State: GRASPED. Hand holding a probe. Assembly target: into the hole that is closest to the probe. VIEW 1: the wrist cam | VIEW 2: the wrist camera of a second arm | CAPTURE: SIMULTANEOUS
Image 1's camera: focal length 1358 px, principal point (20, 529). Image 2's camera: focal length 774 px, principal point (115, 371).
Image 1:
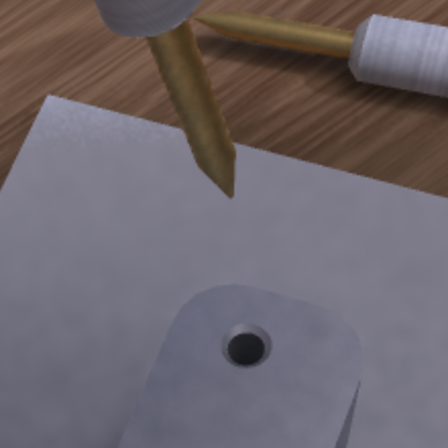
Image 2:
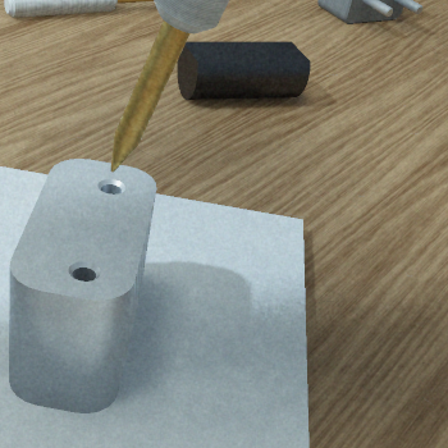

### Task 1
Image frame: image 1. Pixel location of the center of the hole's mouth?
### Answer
(246, 345)

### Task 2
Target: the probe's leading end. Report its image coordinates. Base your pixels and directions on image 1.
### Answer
(231, 196)

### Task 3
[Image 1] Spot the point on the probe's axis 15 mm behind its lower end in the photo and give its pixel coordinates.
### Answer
(196, 106)

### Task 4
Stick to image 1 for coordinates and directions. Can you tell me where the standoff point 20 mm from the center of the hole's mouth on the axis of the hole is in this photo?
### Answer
(249, 263)

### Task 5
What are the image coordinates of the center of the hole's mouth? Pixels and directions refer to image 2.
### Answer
(84, 271)

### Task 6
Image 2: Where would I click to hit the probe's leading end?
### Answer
(112, 171)

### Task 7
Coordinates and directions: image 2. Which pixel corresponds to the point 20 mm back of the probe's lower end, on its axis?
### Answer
(156, 71)

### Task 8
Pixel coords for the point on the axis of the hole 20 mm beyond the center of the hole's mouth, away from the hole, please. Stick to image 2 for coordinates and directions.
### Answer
(92, 186)

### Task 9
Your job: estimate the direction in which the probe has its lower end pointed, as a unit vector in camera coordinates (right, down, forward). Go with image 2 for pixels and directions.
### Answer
[-0.36, 0.63, 0.69]

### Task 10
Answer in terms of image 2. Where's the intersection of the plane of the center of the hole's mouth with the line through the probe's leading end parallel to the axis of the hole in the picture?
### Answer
(99, 286)

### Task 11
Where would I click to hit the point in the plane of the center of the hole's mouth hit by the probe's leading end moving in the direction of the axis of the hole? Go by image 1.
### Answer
(229, 311)

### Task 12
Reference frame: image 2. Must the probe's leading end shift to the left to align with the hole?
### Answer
yes

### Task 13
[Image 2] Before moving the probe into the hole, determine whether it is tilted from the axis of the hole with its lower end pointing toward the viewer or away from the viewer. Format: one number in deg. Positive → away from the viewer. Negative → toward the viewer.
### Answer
2

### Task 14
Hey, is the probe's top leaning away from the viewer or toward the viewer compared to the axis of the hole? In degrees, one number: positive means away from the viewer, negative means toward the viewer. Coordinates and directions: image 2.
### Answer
-2

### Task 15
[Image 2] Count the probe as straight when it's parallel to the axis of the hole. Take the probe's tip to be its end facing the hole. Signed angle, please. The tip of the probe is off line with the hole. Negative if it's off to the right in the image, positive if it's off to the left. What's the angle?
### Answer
16°

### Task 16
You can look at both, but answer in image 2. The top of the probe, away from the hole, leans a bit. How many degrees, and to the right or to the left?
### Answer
16° to the right

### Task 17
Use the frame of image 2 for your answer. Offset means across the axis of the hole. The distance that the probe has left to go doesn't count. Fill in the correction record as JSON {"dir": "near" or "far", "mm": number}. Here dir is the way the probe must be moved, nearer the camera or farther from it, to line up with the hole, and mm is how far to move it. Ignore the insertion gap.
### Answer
{"dir": "far", "mm": 4.6}

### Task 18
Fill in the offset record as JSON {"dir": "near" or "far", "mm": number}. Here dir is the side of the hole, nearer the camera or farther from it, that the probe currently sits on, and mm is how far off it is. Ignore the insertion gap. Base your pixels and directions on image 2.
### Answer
{"dir": "near", "mm": 4.6}
